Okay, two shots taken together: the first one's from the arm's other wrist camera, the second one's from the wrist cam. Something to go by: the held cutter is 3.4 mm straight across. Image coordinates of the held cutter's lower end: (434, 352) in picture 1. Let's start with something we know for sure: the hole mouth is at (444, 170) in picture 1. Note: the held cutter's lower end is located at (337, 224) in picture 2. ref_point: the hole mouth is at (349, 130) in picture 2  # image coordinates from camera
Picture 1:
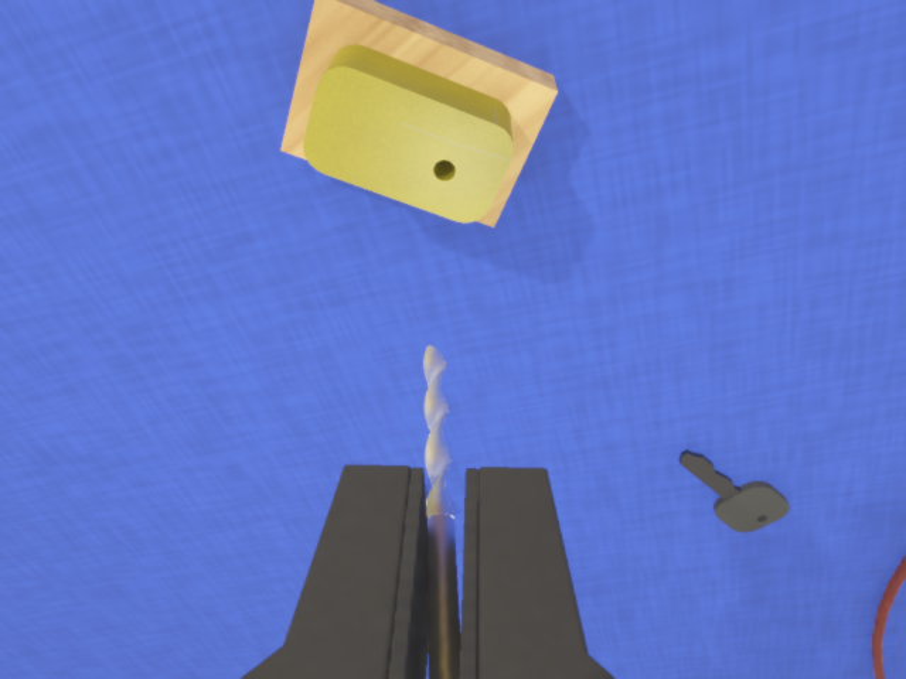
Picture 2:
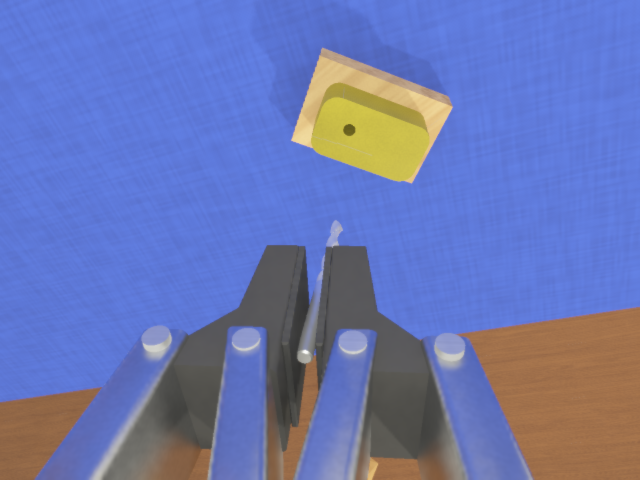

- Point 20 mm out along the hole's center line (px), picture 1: (440, 210)
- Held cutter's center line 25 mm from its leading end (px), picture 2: (325, 275)
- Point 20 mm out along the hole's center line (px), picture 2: (347, 152)
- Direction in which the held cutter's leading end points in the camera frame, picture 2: [0.16, -0.52, 0.84]
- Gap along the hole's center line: 67.0 mm
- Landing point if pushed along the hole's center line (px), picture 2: (345, 131)
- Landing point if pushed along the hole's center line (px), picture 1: (451, 169)

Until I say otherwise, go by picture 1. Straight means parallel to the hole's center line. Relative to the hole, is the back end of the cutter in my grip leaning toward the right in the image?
Yes

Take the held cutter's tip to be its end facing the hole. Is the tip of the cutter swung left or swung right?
It's swung left.

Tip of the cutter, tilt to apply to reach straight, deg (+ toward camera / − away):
-4.1°

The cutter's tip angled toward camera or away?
toward

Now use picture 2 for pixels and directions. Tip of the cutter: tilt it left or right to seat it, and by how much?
Left by 4.8°

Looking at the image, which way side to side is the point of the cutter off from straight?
Right
